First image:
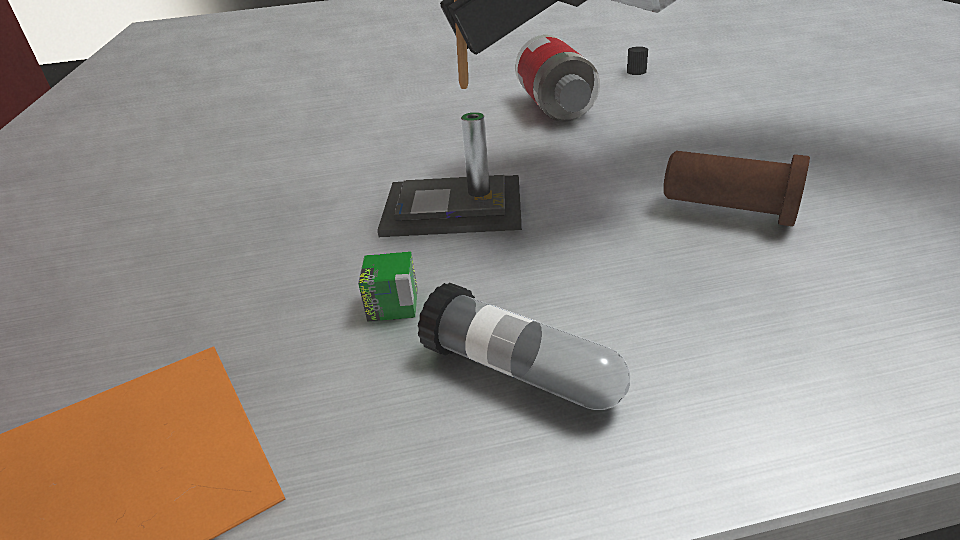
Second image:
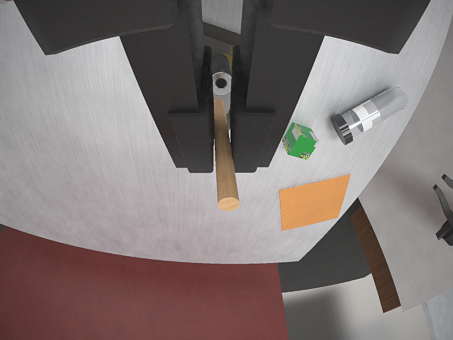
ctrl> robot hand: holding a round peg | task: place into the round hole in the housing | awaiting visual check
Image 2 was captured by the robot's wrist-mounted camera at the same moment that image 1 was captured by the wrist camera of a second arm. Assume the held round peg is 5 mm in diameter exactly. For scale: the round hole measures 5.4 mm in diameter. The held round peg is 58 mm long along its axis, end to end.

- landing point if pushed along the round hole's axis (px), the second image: (217, 88)
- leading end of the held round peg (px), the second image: (218, 101)
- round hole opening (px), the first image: (472, 116)
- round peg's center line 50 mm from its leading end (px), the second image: (226, 180)
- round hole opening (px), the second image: (221, 83)
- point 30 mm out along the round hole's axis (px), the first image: (467, 57)

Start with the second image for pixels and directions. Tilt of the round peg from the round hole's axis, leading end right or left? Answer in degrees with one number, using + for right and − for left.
-2

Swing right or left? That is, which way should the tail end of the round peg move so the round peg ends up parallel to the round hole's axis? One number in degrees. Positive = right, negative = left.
-2
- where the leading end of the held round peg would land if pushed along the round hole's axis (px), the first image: (466, 116)

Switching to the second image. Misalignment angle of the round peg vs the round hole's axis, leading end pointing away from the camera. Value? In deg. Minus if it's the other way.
2

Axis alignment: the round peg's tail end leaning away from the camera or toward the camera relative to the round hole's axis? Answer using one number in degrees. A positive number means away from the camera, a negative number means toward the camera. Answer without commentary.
-2
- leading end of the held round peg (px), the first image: (464, 87)
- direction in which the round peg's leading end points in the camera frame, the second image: [-0.07, -0.67, 0.74]
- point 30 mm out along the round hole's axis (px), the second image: (222, 111)
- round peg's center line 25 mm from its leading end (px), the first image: (461, 36)

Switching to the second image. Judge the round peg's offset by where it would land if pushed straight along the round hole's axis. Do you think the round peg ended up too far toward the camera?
No

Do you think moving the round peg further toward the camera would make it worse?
No
